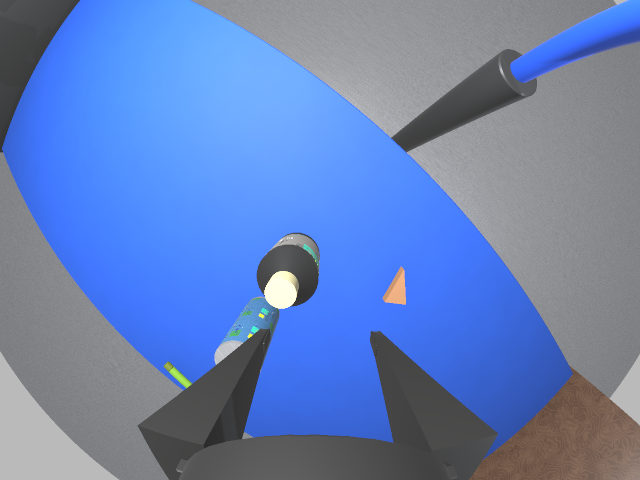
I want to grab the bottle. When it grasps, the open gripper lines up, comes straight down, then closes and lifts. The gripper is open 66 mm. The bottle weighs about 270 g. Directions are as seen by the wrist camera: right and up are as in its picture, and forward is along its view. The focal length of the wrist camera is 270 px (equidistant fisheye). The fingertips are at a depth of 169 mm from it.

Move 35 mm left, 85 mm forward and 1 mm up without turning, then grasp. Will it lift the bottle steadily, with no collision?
No.

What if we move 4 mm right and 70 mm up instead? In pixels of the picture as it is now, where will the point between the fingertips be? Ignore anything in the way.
(326, 228)

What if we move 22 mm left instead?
(287, 335)
